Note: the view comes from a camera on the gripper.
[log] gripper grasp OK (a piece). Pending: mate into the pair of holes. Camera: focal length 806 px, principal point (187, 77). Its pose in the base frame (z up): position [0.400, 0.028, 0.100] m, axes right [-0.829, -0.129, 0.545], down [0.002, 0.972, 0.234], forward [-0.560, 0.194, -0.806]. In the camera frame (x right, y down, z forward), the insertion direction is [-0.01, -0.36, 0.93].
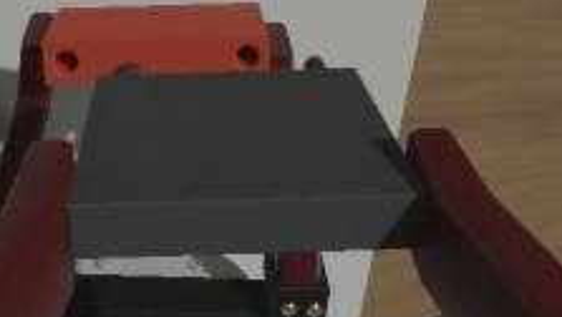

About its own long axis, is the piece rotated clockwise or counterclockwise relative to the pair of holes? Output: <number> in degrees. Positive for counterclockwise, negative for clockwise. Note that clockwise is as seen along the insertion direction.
0
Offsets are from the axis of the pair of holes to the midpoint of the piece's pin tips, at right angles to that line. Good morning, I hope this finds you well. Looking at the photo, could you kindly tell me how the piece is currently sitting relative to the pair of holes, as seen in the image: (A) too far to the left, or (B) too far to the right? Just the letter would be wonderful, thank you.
B
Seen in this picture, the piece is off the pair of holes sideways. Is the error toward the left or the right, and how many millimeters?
Toward the right, 17 mm
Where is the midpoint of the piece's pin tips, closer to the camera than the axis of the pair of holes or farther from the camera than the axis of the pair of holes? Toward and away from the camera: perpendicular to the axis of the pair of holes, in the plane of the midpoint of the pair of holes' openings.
Farther
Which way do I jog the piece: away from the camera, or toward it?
toward
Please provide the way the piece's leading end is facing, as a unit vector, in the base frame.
[-0.51, -0.18, -0.84]
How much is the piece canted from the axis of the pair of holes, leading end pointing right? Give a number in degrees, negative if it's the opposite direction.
0
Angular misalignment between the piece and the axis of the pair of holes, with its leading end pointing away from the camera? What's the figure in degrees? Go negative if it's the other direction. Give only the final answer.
0
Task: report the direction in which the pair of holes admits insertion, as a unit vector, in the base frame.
[-0.51, -0.17, -0.84]
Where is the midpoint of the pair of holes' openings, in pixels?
(156, 60)
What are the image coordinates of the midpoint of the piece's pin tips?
(222, 67)
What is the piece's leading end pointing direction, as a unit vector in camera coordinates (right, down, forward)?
[-0.01, -0.37, 0.93]
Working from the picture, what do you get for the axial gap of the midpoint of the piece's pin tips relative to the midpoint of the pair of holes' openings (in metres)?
0.002 m
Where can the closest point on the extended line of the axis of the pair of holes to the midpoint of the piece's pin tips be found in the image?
(156, 62)
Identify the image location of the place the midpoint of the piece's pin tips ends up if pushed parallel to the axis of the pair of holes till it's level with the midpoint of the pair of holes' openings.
(222, 65)
